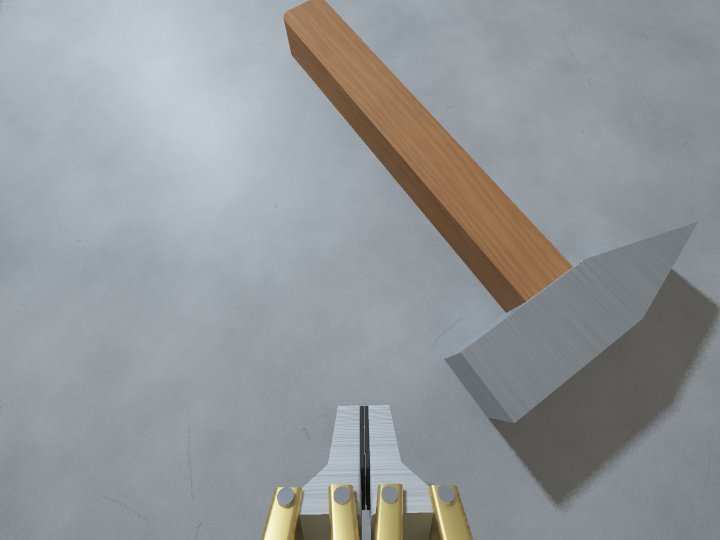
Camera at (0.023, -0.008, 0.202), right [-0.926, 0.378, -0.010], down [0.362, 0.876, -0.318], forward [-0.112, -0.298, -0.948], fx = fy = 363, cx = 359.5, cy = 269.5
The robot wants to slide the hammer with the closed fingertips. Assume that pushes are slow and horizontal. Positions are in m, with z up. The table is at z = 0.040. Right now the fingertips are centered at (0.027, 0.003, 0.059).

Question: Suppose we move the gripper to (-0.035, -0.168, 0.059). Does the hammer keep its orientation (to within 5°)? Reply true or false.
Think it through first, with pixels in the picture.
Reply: The push goes from (364, 427) to (350, 49).
In the picture, it goes mostly up.
The center of mass is at (540, 299). Projected to the push's height, it's at (546, 296).
The push's line passes left of the center of mass.
Pushing up, left of the center of mass, turns it clockwise.
Answer: false

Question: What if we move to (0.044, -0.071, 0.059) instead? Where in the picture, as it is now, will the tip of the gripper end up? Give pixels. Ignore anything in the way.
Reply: (259, 265)

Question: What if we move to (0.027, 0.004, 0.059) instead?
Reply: (365, 429)
